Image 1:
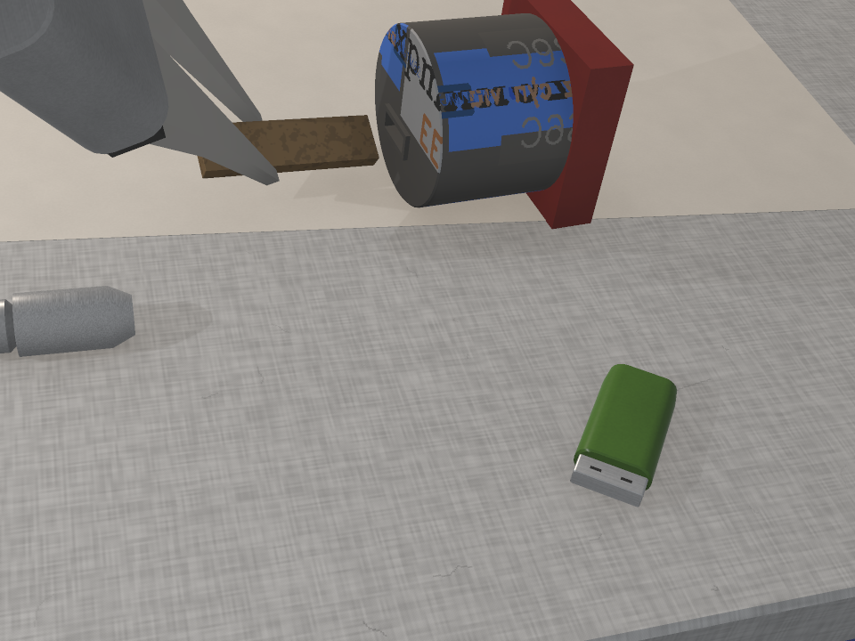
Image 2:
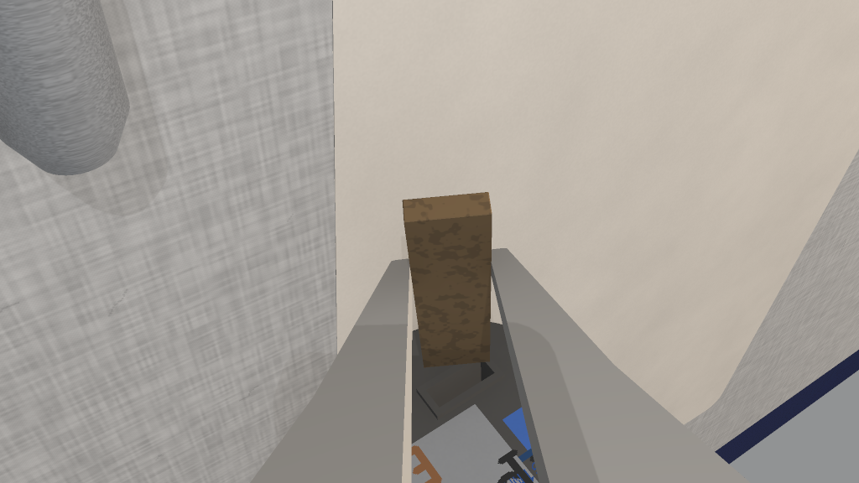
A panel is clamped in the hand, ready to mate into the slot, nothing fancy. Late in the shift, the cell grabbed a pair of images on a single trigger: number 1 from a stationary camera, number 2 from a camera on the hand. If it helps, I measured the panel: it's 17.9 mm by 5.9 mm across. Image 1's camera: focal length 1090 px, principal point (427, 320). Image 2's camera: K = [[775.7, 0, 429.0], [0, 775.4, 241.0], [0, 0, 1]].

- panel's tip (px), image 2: (455, 355)
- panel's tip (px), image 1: (371, 140)
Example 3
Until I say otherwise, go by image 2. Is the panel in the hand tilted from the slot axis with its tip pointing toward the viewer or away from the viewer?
away
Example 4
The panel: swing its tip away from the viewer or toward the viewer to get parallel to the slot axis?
toward
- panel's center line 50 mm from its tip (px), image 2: (449, 250)
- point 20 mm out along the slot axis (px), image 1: (342, 137)
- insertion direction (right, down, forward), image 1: [0.92, -0.17, 0.34]
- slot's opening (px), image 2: (460, 381)
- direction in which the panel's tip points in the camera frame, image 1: [0.89, -0.13, 0.44]
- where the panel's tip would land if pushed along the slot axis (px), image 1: (392, 137)
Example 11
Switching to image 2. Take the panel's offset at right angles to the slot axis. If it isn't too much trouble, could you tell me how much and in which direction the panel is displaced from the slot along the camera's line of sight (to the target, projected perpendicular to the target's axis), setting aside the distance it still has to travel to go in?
3 mm away from the camera
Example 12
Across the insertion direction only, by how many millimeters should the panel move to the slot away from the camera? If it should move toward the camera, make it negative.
-3 mm
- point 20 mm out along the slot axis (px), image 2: (457, 340)
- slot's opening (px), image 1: (393, 132)
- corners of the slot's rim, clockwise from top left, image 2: (425, 390), (480, 356), (494, 372), (439, 407)
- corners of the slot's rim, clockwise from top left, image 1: (386, 111), (403, 138), (401, 153), (384, 126)
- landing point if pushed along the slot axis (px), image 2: (456, 371)
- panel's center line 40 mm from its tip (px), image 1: (268, 146)
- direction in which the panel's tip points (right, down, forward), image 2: [0.06, 0.58, 0.81]
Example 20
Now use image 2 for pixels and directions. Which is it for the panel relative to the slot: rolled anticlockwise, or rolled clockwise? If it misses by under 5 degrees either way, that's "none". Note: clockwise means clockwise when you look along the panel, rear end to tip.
clockwise
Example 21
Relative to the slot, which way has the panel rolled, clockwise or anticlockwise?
clockwise
